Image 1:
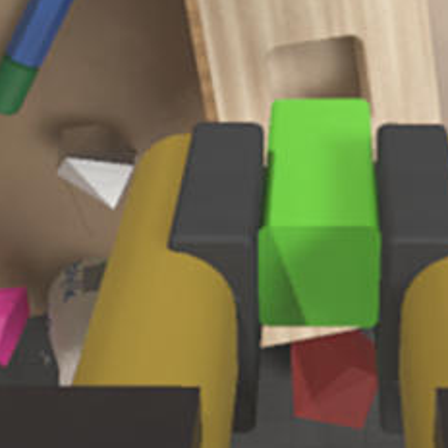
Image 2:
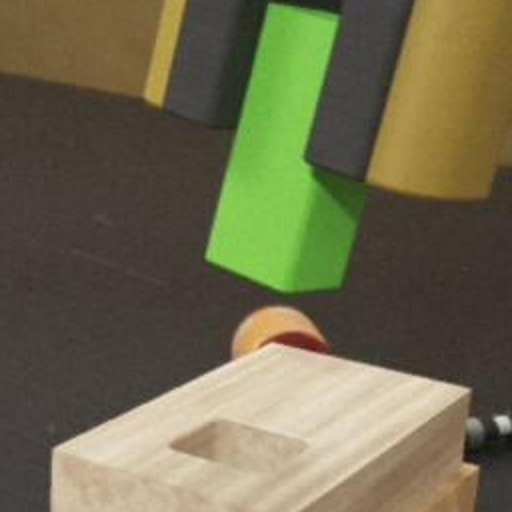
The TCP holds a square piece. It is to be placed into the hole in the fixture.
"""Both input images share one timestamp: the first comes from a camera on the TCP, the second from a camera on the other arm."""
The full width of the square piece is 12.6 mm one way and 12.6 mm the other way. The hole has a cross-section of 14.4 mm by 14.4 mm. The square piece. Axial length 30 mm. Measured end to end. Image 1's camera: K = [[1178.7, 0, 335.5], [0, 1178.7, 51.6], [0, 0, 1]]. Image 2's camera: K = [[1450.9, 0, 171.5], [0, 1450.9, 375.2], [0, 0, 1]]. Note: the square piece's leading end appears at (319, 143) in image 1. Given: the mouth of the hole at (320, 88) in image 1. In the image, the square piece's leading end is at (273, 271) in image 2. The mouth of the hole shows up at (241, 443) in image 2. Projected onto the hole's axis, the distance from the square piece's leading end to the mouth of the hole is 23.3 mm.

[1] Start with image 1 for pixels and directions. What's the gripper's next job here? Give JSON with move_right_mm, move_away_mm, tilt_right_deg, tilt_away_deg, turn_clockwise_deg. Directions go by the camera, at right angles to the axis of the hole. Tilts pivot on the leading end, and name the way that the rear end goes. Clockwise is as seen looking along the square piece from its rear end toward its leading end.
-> {"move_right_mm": 2.7, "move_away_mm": 1.2, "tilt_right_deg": 9, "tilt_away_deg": -4, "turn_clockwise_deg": -8}
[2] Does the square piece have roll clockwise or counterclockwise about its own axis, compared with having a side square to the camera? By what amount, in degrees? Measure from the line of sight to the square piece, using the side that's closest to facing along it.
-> 0°
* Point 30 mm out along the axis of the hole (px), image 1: (350, 164)
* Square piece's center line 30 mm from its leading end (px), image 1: (319, 276)
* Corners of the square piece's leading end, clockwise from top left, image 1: (270, 98), (370, 99), (367, 186), (271, 186)
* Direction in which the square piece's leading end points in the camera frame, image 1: [-0.01, -0.39, 0.92]
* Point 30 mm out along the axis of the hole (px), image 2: (259, 212)
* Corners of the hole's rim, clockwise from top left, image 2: (163, 446), (221, 415), (317, 441), (264, 475)
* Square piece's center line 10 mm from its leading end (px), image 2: (294, 191)
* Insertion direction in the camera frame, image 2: [-0.06, 0.94, 0.32]
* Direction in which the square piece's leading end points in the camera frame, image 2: [-0.23, 0.92, 0.31]
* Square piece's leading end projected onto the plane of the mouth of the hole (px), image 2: (258, 451)
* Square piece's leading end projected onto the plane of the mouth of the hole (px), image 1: (300, 87)
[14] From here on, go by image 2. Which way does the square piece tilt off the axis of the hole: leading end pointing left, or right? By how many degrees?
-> Left, 10°
